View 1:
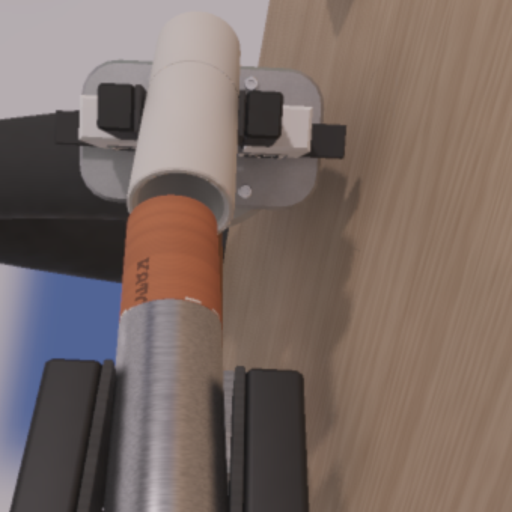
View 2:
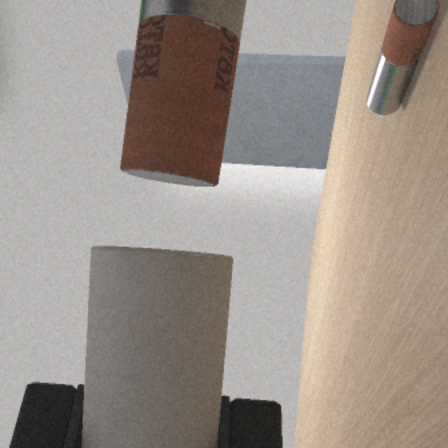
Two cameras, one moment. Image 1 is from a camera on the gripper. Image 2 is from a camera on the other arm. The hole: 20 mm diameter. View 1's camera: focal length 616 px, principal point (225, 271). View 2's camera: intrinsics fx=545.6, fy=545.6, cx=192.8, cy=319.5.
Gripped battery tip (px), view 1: (172, 226)
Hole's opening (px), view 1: (180, 208)
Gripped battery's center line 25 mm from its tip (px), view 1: (170, 328)
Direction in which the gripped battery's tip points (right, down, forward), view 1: [-0.04, -0.78, 0.62]
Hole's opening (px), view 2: (162, 251)
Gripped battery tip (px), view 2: (169, 179)
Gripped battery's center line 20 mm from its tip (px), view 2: (185, 65)
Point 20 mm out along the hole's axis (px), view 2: (170, 131)
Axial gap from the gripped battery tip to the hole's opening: 13 mm
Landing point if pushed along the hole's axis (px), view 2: (164, 249)
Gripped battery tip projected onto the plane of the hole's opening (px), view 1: (178, 181)
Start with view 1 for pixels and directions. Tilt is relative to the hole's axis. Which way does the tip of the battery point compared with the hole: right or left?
Left
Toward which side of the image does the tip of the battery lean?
Left
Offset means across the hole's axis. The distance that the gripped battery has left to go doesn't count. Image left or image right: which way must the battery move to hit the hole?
Image right
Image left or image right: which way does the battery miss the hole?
Image left
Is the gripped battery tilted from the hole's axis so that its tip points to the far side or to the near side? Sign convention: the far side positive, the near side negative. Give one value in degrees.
+1
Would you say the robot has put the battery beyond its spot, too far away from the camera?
No
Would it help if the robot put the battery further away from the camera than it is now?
Yes
